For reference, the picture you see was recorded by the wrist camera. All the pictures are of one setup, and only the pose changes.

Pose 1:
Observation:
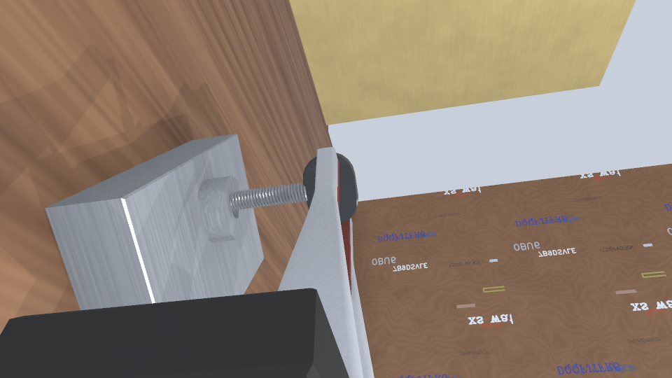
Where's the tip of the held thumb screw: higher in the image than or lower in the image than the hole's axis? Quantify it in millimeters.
Higher, 2 mm
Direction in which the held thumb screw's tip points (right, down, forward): [-0.98, 0.12, 0.13]

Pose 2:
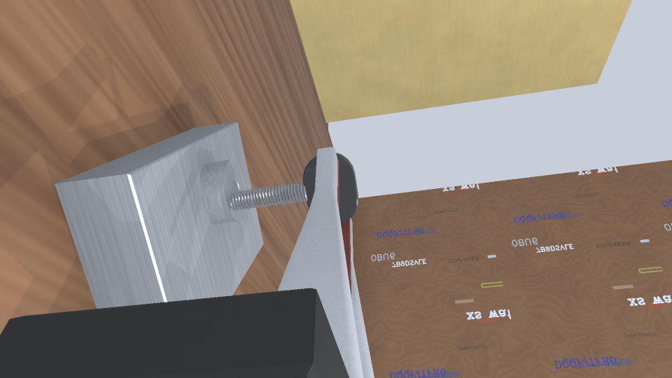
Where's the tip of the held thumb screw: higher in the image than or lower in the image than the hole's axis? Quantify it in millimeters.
Lower, 3 mm
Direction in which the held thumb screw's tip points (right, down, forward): [-0.98, 0.12, 0.13]

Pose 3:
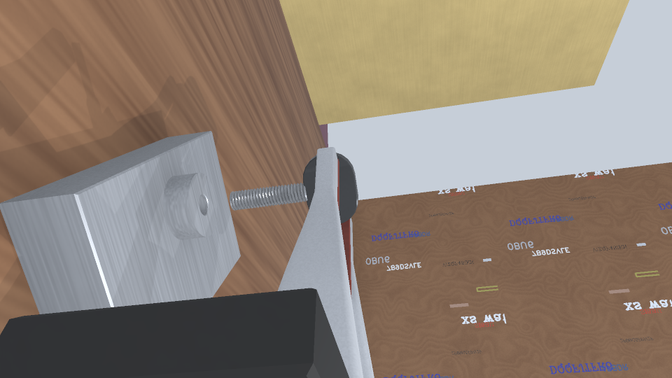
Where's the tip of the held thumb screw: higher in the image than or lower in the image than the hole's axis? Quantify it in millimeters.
0 mm
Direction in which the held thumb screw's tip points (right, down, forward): [-0.98, 0.12, 0.13]

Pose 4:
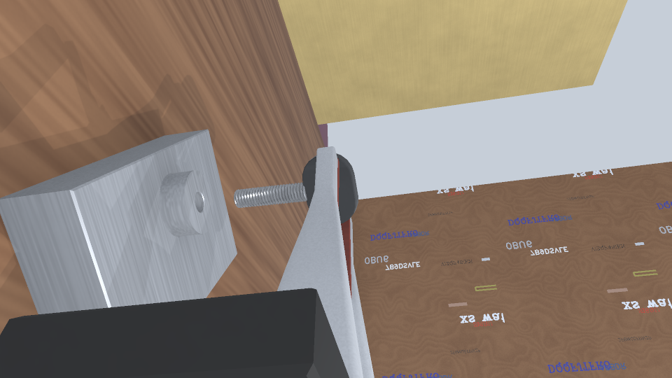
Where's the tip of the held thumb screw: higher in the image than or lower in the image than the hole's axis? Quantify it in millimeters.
Lower, 1 mm
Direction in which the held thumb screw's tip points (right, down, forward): [-0.96, 0.10, 0.27]

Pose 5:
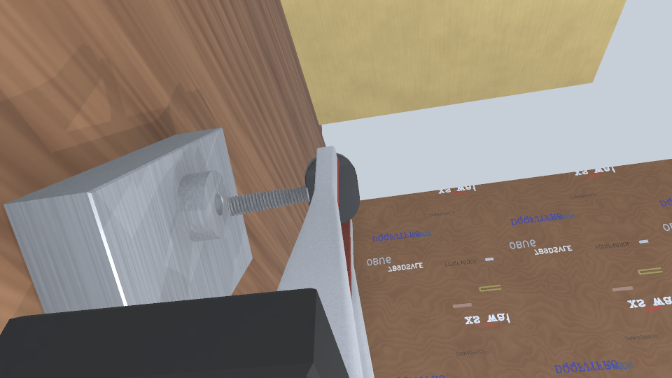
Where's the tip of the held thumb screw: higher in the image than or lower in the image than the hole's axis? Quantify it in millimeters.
Lower, 1 mm
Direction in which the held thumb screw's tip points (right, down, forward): [-0.98, 0.17, -0.07]

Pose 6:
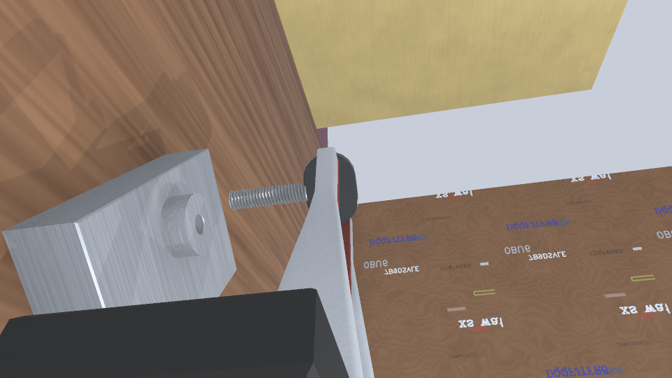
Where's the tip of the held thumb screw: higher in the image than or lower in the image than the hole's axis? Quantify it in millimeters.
Higher, 6 mm
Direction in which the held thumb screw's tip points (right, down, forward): [-0.99, 0.12, 0.08]

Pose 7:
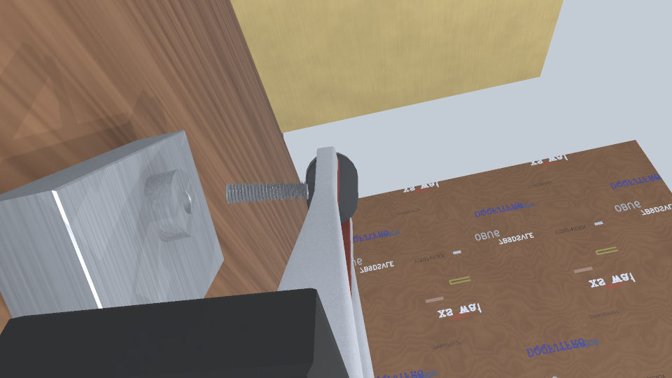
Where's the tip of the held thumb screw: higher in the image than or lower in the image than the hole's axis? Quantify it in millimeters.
0 mm
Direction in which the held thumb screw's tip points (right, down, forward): [-0.99, 0.04, -0.11]

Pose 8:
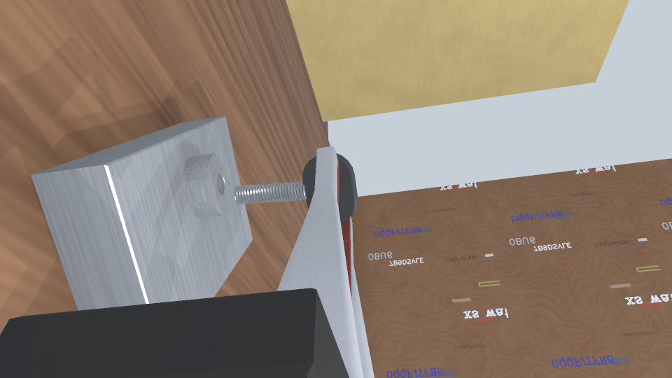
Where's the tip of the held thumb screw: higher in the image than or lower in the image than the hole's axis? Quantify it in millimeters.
Lower, 4 mm
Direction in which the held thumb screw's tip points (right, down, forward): [-0.96, 0.06, 0.28]
